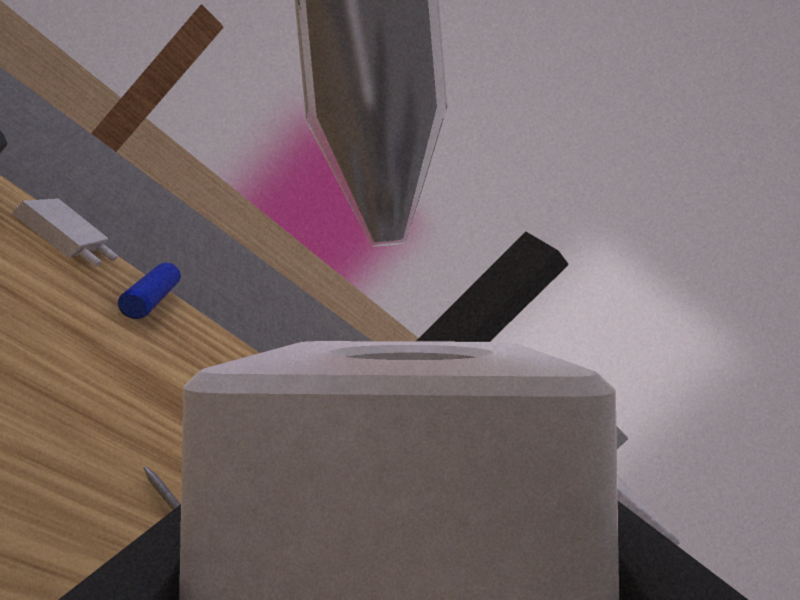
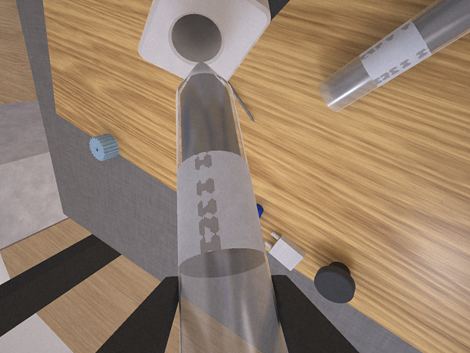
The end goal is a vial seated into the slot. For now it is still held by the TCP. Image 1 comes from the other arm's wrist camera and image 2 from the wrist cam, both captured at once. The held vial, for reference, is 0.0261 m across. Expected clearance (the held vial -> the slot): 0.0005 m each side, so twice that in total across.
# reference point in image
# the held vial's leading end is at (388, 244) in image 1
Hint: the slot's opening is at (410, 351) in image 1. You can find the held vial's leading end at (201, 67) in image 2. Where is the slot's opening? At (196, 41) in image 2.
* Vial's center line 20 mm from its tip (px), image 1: (379, 136)
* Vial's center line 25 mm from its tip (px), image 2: (205, 100)
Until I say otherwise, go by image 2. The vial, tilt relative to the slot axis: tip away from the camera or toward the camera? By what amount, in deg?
2.7° away
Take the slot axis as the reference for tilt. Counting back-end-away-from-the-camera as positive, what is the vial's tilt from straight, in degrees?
-2.7 degrees
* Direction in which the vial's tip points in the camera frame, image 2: [-0.14, -0.81, 0.57]
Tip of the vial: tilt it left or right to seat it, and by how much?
Right by 6.4°
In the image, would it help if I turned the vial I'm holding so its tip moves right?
Yes
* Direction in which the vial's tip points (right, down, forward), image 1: [0.09, 1.00, 0.04]
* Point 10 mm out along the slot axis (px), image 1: (410, 297)
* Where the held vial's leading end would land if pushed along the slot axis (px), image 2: (203, 45)
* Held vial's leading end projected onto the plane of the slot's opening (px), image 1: (388, 350)
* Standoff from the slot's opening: 19.9 mm
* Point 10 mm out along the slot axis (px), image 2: (195, 52)
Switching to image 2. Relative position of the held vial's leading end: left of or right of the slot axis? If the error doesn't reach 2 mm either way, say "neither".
Right
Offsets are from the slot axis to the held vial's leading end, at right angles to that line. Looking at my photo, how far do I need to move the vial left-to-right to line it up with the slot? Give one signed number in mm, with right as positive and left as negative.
-3.8 mm
